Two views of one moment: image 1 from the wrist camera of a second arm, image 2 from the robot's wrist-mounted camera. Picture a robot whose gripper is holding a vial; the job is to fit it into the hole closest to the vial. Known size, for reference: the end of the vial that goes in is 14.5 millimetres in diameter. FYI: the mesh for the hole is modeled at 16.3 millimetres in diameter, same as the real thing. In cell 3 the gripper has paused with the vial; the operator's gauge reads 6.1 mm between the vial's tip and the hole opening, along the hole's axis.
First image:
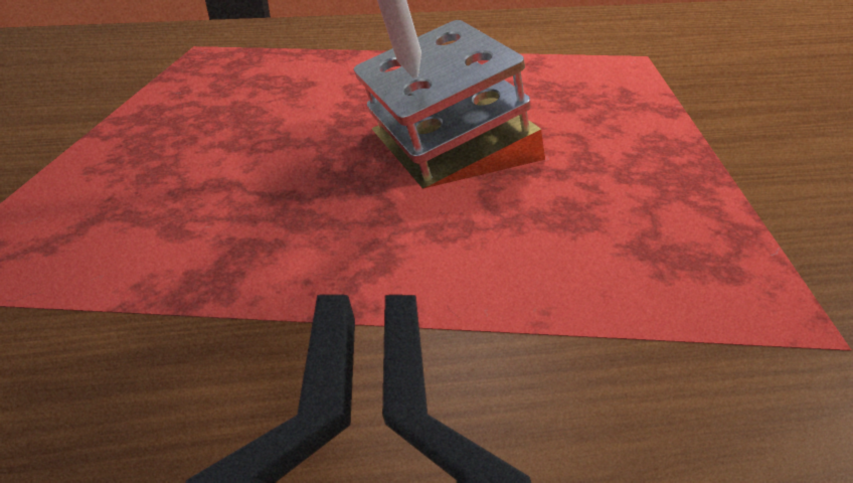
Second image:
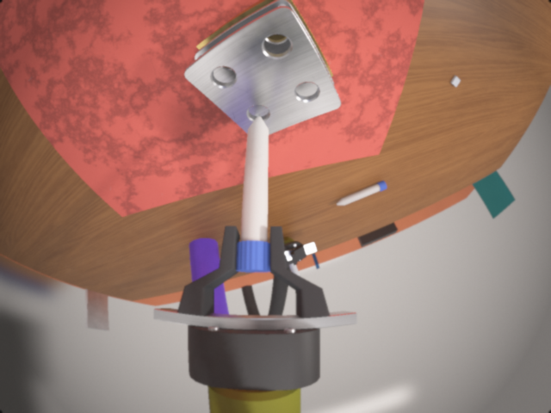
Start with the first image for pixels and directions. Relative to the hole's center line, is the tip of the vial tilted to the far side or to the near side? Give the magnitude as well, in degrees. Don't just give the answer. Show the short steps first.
If it were straight, the vial would be seen about 64° from end-on
It's seen about 62° from end-on
Its tail end leans 64 - 62 = 2° to the near side, so its tip points to the far side
Final answer: far side, 2°

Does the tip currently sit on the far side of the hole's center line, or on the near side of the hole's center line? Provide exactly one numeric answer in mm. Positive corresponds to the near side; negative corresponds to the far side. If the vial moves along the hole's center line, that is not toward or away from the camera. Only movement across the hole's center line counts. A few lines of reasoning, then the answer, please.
The first image: tip at (415, 76), hole at (416, 86)
The second image: tip at (258, 118), hole at (258, 113)
Let g be the gap along the axis, d the offset away from the first image's camera, and s the offset to the right in the first image
s ≈ 0.9 mm
In the first image it looks 5.8 mm out along the axis: 0.89 g + 0.45 d = 5.8
In the second image it looks 3.3 mm out along the axis: 0.66 g - 0.71 d - 0.27 s = 3.3
Solving: g = 6.1 mm, d = 0.7 mm
Final answer: -0.7

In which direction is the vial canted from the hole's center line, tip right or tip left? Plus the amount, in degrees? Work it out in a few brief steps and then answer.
Tip at (415, 76)
30 mm back along its center line: (400, 27)
If it were straight, that would be at (400, 26)
The difference has a component of 0.6 px left
At about 1.87 px/mm, that's 0.6 / 1.87 = 0.3 mm
Its tail end leans asin(0.3 / 30) = 1° that way, so its tip points right
Final answer: right, 1°
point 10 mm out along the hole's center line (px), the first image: (412, 71)
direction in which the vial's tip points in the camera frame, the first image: [0.26, 0.68, 0.69]
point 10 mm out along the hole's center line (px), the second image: (257, 122)
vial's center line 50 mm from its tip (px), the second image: (256, 175)
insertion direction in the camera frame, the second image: [-0.01, -0.91, 0.41]
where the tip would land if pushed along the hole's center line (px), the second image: (259, 112)
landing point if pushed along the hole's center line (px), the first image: (418, 85)

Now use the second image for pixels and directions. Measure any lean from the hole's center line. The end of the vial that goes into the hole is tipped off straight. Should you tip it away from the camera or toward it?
away

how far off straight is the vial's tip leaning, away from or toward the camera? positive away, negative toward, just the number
-2°
